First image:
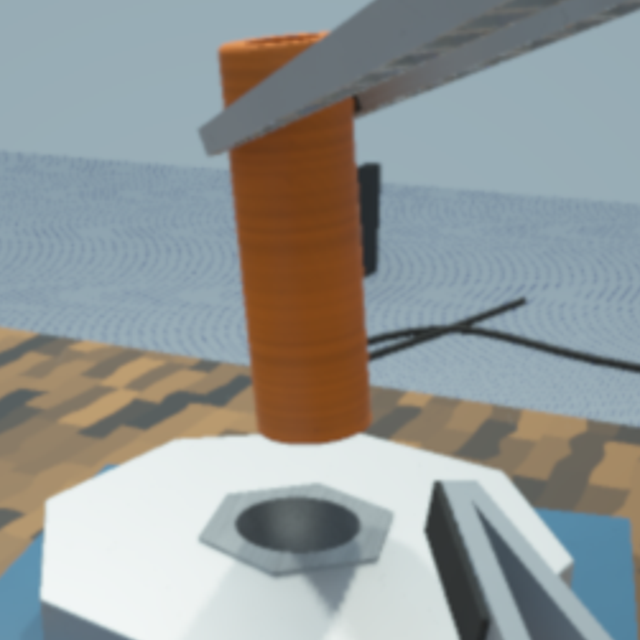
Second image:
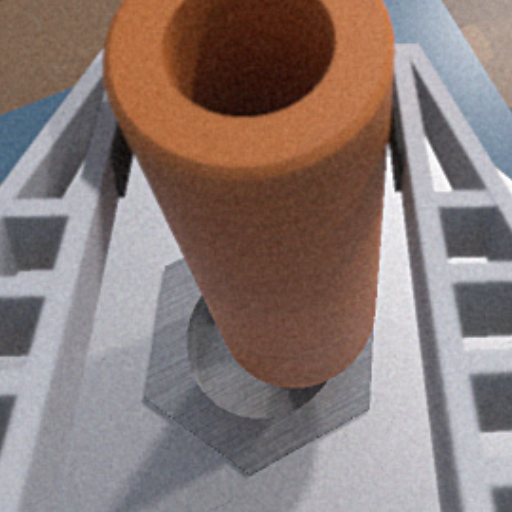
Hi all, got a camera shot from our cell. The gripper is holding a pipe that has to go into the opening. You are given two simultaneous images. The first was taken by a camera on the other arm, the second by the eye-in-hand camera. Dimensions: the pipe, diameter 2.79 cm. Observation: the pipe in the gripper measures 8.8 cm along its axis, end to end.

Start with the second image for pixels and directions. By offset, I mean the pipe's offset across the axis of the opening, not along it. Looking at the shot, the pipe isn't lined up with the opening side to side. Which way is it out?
Right

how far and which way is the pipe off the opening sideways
6.5 mm right

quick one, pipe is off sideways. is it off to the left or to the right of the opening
to the right

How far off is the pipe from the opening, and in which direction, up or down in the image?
0.7 mm up

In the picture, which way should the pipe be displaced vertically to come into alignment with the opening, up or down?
Down

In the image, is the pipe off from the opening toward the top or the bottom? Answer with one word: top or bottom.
top

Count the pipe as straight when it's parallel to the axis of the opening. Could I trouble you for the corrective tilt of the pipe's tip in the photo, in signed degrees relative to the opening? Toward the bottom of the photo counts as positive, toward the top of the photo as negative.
-4°

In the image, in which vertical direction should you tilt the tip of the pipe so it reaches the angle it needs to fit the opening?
Up

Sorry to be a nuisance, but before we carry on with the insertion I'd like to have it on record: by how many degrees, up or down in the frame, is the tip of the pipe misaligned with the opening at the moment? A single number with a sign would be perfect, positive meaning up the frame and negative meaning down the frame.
-4°

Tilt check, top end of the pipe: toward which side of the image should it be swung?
Right

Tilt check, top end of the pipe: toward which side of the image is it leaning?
Left
